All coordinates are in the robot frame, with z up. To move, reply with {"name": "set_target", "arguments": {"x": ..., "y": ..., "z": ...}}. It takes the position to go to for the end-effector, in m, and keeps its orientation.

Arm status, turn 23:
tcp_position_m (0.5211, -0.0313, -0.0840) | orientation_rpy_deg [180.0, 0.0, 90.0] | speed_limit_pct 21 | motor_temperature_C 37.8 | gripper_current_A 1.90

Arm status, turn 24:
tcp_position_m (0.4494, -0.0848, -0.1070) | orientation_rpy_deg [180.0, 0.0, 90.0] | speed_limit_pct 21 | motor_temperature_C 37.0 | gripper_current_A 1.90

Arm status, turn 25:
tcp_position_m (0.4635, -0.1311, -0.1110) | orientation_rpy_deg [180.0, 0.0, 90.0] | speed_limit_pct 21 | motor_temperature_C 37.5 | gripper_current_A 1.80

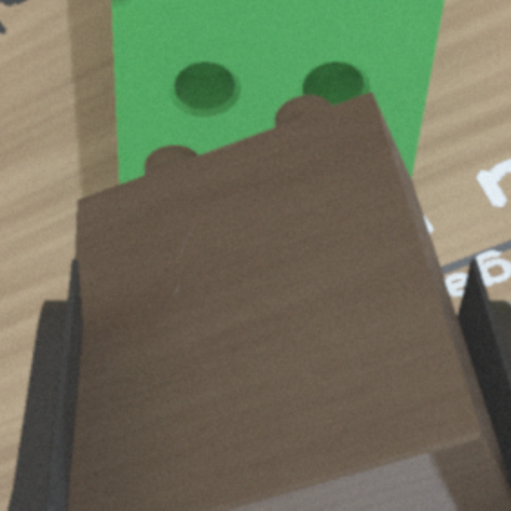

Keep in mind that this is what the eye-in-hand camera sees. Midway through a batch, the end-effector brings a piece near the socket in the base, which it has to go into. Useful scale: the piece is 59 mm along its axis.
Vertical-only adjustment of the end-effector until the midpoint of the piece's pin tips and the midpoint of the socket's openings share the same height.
{"name": "set_target", "arguments": {"x": 0.4635, "y": -0.1311, "z": -0.1272}}
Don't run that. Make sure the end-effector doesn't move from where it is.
{"name": "set_target", "arguments": {"x": 0.4635, "y": -0.1311, "z": -0.1110}}
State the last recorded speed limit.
21%
